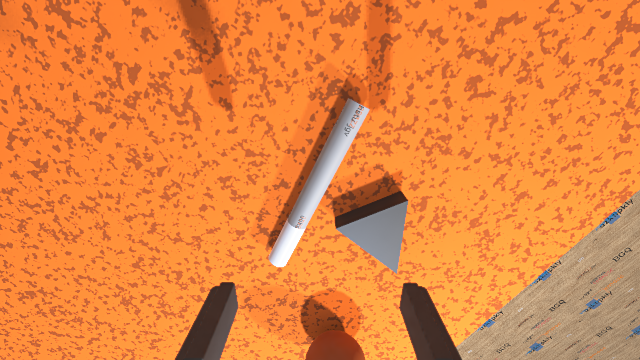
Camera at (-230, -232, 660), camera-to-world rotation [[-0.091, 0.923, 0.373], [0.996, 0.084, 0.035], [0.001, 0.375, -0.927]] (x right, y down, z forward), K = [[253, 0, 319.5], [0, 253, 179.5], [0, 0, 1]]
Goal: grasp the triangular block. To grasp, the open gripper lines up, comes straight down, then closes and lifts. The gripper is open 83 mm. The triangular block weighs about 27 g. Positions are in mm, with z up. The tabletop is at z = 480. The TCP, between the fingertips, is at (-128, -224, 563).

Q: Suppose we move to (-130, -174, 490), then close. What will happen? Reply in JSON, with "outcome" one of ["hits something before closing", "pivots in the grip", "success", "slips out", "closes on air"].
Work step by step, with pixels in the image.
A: Open fingertips: (329, 222) and (436, 222)
Their height above the table: 10 mm
Way in: clear.
The fingers overlap it by 7 mm from their tips.
Width at the pads: 51 mm
Once gripped, the pads press on it head-on.
Weight: about 27 g
Center of mass: (377, 229), 11 mm horizontally from the middle of where it's gripped
The pads can hold that.
Answer: {"outcome": "success"}
